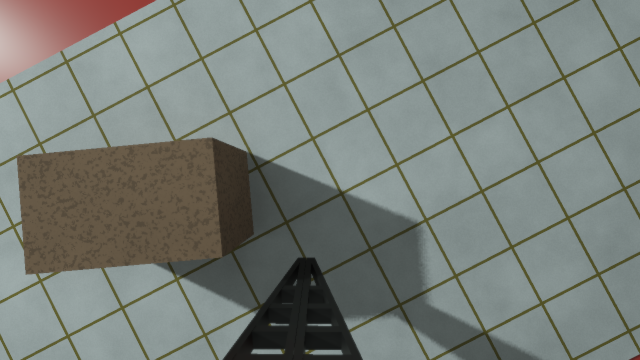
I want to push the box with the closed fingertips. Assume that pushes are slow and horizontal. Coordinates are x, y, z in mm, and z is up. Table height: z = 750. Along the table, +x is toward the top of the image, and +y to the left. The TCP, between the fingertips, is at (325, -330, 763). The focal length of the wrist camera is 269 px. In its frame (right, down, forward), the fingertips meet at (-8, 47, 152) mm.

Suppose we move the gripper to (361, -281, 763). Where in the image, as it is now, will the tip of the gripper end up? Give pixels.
(220, 198)

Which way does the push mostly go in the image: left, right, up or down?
left

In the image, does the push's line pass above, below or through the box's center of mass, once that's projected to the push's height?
Above it

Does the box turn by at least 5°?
Yes
